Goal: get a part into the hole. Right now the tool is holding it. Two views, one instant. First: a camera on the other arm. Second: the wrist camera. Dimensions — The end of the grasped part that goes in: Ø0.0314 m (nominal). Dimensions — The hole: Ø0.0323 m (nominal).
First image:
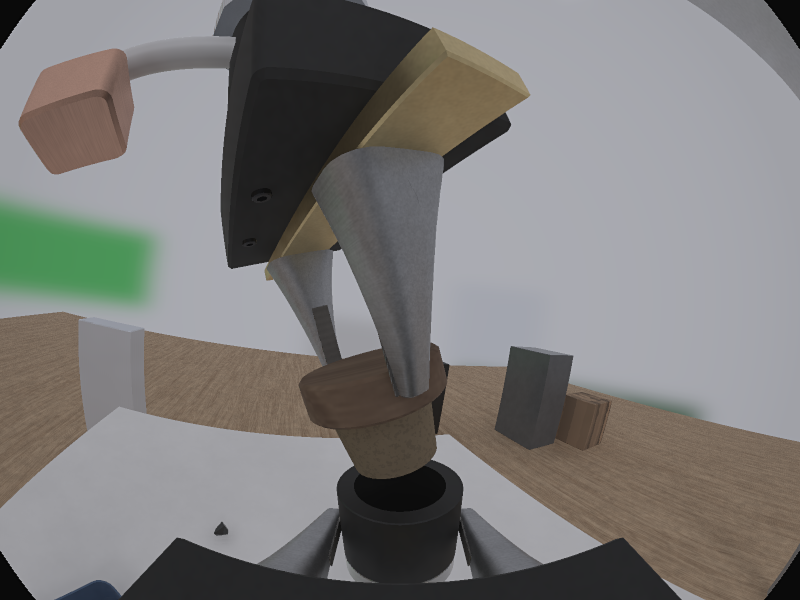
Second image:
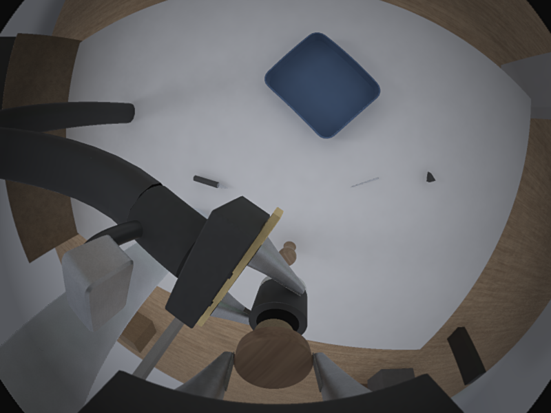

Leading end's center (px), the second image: (273, 335)
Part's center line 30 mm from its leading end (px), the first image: (370, 371)
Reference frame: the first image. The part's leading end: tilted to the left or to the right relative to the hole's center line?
Right
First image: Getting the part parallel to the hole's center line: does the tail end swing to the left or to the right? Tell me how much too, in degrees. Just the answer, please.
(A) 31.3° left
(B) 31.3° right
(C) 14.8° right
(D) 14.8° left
C
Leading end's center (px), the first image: (395, 454)
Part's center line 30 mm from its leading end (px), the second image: (273, 363)
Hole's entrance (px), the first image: (399, 484)
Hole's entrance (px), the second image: (277, 324)
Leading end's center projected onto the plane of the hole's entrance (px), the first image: (395, 487)
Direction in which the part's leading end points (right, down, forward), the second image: [0.00, 0.01, 1.00]
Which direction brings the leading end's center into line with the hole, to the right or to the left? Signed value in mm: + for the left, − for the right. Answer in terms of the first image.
-1
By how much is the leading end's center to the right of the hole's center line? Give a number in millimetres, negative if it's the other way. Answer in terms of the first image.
-1
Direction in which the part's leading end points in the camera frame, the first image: [0.25, 0.97, 0.00]
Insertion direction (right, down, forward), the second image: [0.13, -0.21, 0.97]
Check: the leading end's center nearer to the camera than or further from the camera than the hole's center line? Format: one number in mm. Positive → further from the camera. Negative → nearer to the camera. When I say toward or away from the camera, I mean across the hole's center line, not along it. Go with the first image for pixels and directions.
-2
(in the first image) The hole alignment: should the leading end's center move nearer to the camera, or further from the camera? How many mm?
Further, 2 mm
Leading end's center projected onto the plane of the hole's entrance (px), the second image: (276, 321)
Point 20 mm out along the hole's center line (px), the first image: (399, 435)
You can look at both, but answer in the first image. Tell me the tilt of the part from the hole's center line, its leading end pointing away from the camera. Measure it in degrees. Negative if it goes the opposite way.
0.9
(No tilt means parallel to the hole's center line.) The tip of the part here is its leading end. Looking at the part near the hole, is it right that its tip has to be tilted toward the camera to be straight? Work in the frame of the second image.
Yes
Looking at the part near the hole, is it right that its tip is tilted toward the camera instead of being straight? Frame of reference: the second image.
No
